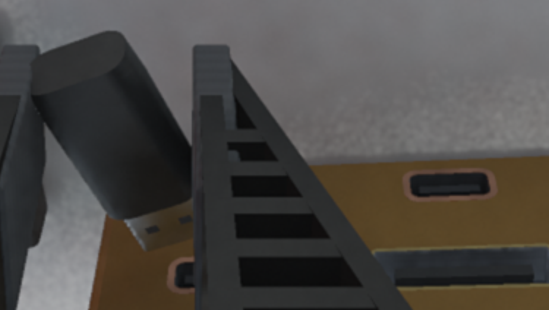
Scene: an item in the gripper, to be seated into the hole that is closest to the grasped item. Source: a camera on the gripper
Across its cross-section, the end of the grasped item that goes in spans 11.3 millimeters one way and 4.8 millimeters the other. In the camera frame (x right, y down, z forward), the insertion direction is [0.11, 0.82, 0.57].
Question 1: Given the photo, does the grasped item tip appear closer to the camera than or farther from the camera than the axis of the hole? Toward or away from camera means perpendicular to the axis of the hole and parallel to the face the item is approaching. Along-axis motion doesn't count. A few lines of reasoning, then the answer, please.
Tip at (180, 230), hole at (215, 274)
Gap along the axis ≈ 7.3 mm
Pushed straight in, it lands at (185, 267)
Its miss has a component of 10.9 px farther from the camera
Scale that way ≈ 4.85 px/mm
Offset = 10.9 / 4.85 = 2.2 mm
Answer: Farther
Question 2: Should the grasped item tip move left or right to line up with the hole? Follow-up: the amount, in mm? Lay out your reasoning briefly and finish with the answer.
Tip at (180, 230), hole at (215, 274)
Gap along the axis ≈ 7.3 mm
Pushed straight in, it lands at (185, 267)
Its miss has a component of 28.5 px left
Scale that way ≈ 6.92 px/mm
Offset = 28.5 / 6.92 = 4.1 mm
Answer: Right, 4.1 mm
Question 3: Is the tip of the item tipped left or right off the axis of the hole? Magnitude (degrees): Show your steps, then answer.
Tip at (180, 230)
30 mm back along its center line: (90, 87)
If it were straight, that would be at (153, 55)
The difference has a component of 66.5 px left
At about 7.9 px/mm, that's 66.5 / 7.9 = 8.4 mm
Its tail end leans asin(8.4 / 30) = 16° that way, so its tip points right
Answer: Right, 16°
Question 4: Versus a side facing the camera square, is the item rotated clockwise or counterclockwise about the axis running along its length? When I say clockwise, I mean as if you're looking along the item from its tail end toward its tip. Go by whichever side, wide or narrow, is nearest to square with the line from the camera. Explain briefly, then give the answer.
Across its tip, its midline runs from (143, 241) to (217, 219)
Square to the camera, that would run from (146, 251) to (213, 208)
So it's rolled about 22° clockwise
Answer: Clockwise
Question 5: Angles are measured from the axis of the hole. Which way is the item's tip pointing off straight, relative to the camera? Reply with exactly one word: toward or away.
away
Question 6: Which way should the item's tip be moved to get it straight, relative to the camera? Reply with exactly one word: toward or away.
toward
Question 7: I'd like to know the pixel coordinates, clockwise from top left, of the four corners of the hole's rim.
(176, 262), (257, 259), (256, 286), (173, 289)
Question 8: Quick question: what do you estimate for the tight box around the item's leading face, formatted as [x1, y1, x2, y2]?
[143, 206, 218, 254]
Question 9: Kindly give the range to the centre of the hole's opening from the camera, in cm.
17.3 cm
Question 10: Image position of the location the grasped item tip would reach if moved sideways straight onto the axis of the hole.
(210, 236)
